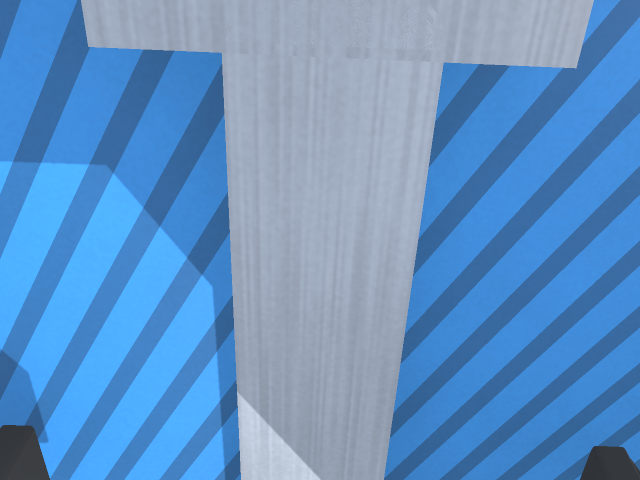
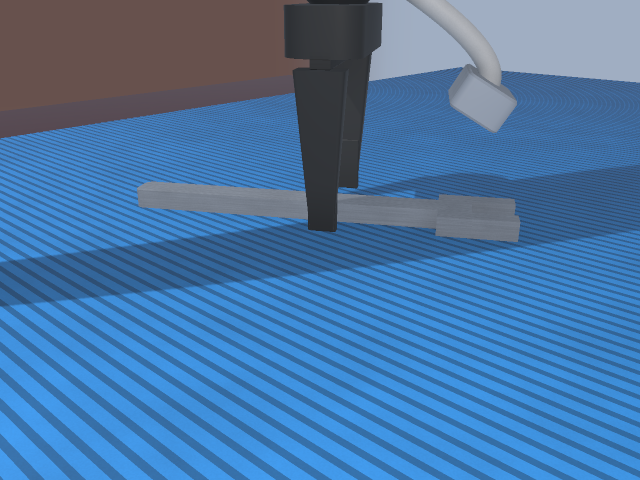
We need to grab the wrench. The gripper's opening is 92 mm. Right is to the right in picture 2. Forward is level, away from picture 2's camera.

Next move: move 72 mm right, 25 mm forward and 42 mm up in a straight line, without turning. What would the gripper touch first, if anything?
Nothing
